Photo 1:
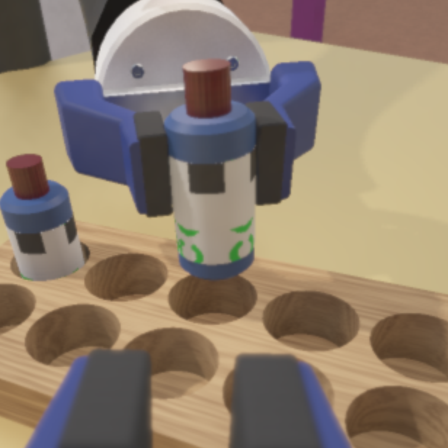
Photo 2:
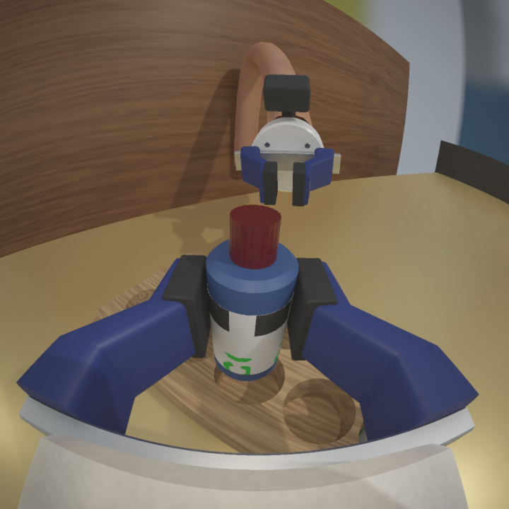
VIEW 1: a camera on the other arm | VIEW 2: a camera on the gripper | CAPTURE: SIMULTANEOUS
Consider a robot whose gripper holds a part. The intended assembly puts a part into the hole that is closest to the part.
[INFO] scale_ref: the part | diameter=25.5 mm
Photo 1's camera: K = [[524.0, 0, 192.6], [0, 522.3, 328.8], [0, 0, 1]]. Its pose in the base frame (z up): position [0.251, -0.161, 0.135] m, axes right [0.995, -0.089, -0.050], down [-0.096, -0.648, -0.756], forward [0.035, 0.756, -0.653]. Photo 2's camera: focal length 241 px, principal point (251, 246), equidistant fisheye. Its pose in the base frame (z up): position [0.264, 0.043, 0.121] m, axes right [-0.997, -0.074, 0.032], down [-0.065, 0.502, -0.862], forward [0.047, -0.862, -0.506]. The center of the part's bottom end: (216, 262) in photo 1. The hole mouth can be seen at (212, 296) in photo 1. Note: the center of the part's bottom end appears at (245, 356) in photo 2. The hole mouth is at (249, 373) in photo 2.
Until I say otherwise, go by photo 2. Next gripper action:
It's lined up and straight, so guide it straight in.
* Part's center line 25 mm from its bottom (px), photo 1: (213, 193)
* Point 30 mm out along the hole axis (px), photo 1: (209, 221)
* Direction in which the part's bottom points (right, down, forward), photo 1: [0.07, 0.77, 0.63]
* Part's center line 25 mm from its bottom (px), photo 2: (248, 316)
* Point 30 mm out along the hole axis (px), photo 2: (251, 332)
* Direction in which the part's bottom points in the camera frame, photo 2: [-0.05, 0.85, 0.53]
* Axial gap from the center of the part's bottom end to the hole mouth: 14 mm
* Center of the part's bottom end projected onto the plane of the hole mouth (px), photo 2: (245, 372)
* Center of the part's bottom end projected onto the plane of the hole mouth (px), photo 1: (217, 295)
